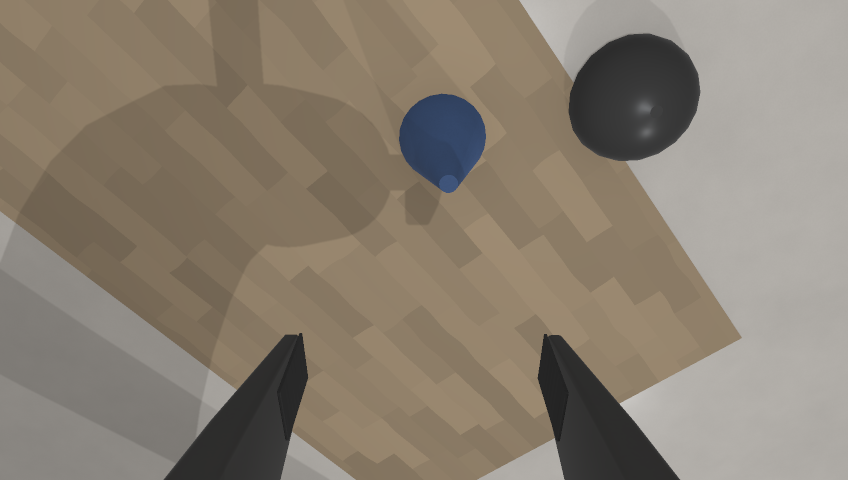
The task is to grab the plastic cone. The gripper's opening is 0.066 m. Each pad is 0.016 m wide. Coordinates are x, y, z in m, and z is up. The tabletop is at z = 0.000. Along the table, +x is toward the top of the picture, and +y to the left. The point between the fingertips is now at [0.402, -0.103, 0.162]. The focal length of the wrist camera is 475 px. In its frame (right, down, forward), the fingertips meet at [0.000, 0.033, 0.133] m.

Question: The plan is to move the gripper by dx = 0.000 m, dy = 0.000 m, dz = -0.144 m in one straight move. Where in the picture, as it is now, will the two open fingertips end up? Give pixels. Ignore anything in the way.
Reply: [363, 183] and [483, 183]

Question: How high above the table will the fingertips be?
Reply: 0.018 m

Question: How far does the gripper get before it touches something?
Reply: All the way

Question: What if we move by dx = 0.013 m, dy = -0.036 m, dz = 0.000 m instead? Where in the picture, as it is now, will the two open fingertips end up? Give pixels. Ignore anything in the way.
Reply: [433, 317] and [679, 317]

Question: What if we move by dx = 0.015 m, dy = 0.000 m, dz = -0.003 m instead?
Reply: [301, 305] and [544, 306]

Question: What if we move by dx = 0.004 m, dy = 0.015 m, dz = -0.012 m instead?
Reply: [262, 318] and [483, 319]

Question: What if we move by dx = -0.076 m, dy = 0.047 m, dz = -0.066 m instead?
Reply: [255, 389] and [394, 390]
